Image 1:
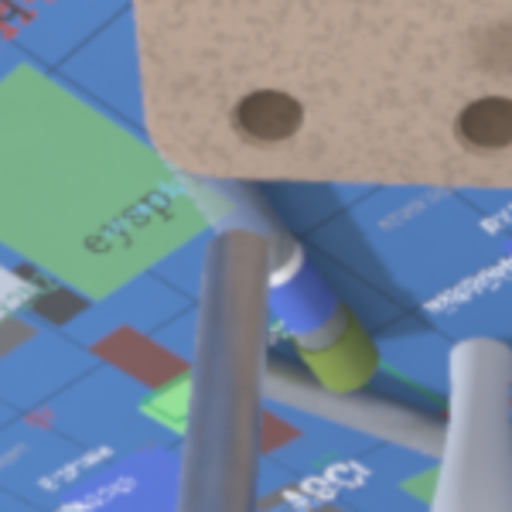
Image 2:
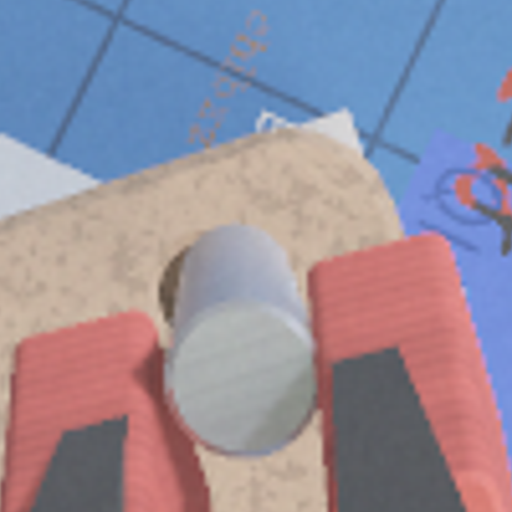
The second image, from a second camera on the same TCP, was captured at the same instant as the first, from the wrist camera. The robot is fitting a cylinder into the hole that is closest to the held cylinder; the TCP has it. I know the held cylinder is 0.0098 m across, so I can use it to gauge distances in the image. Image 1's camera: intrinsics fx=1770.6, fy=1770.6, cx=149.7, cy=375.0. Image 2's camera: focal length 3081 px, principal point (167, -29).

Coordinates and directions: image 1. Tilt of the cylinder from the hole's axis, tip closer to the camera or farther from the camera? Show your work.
Tip at (239, 253)
30 mm back along its center line: (226, 399)
If it were straight, that would be at (215, 413)
The difference has a component of 14.4 px closer to the camera
At about 4.93 px/mm, that's 14.4 / 4.93 = 2.9 mm
Its tail end leans asin(2.9 / 30) = 6° that way, so its tip points farther from the camera
Answer: Farther
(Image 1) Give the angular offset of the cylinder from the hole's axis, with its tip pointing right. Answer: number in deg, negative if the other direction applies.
-2
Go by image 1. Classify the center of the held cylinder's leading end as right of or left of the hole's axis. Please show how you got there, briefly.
Tip at (239, 253), hole at (270, 120)
Gap along the axis ≈ 29.3 mm
Pushed straight in, it lands at (258, 119)
Its miss has a component of 11.7 px left
Scale that way ≈ 6.54 px/mm
Offset = 11.7 / 6.54 = 1.8 mm
Answer: Left
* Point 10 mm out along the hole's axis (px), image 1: (264, 163)
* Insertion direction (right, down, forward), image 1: [0.14, -0.75, 0.65]
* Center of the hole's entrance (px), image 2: (211, 293)
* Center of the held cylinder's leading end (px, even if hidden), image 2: (236, 279)
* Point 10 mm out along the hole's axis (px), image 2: (213, 290)
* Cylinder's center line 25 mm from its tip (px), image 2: (237, 303)
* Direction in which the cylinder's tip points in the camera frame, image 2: [0.02, 0.02, 1.00]
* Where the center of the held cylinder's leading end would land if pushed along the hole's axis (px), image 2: (229, 287)
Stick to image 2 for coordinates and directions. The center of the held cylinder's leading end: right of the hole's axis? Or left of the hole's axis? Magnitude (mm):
1.7 mm right
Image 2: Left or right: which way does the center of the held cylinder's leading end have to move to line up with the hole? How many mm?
1.7 mm left
